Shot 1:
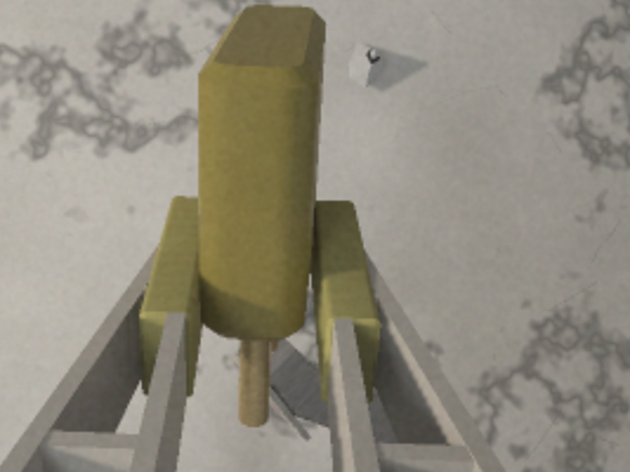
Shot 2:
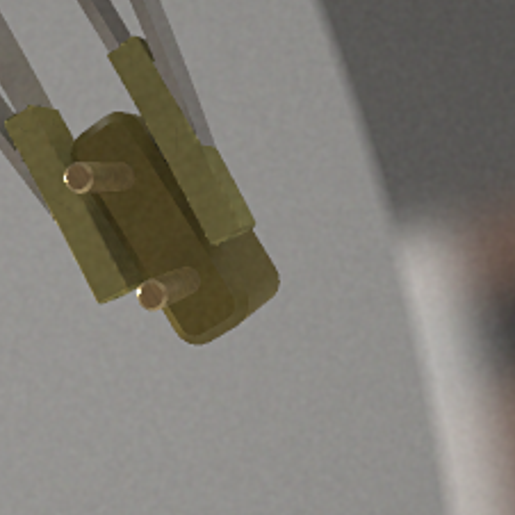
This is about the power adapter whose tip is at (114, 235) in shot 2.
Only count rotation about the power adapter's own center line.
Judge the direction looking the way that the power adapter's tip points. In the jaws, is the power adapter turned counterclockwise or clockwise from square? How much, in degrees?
clockwise, 5 deg

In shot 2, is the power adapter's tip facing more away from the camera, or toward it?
toward
